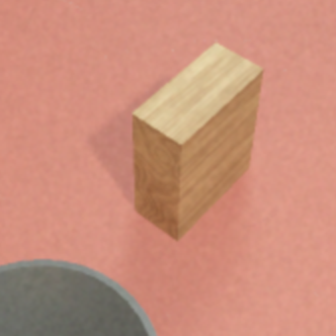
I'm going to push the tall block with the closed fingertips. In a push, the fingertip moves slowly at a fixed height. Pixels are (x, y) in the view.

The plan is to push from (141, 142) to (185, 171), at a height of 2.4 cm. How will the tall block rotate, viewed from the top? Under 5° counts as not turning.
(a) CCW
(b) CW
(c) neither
a
